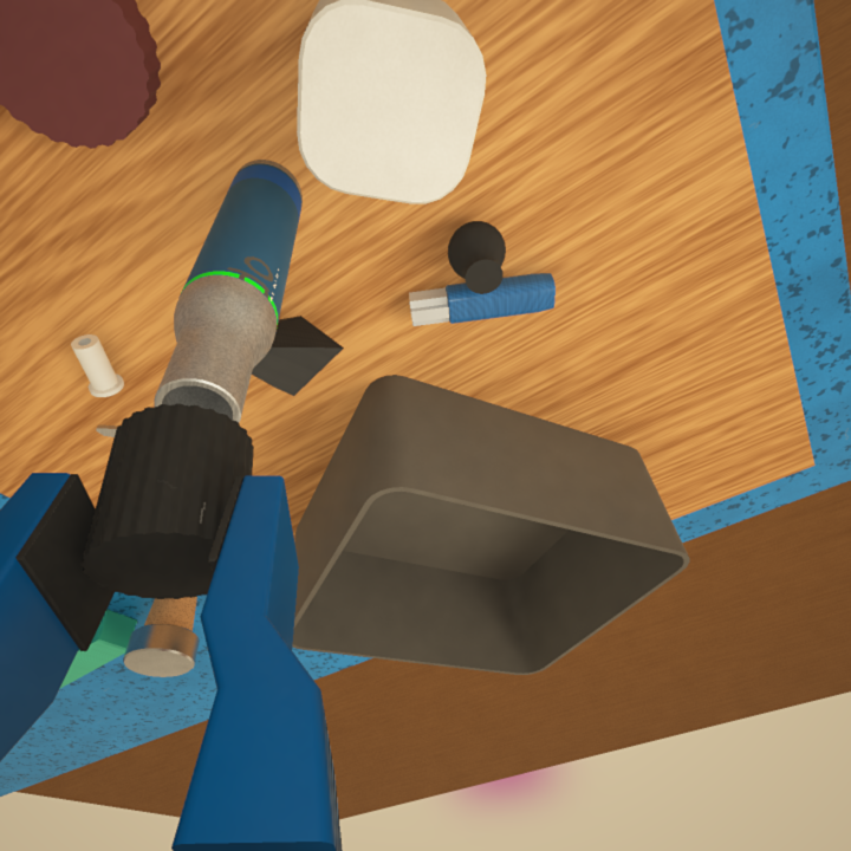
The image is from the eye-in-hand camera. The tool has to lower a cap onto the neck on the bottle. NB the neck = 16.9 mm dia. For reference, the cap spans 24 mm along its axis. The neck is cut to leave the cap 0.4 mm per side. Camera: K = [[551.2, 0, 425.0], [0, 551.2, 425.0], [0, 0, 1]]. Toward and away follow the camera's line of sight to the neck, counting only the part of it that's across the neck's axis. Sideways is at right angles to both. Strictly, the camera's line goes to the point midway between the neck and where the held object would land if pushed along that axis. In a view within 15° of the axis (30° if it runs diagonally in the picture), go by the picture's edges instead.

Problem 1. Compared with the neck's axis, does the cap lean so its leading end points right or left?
left

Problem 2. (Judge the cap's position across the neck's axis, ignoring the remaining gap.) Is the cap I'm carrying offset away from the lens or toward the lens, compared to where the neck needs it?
It's offset toward the lens.

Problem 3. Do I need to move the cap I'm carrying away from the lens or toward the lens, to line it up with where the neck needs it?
I need to move it away from the lens.

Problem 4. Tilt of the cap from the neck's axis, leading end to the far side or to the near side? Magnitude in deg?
4 deg to the near side

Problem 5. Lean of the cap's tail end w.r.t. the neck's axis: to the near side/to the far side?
far side

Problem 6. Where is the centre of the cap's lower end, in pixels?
(186, 446)

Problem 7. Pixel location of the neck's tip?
(197, 411)

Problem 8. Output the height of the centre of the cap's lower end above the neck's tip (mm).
12.8

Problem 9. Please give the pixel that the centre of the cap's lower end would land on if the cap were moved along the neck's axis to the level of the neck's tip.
(201, 400)
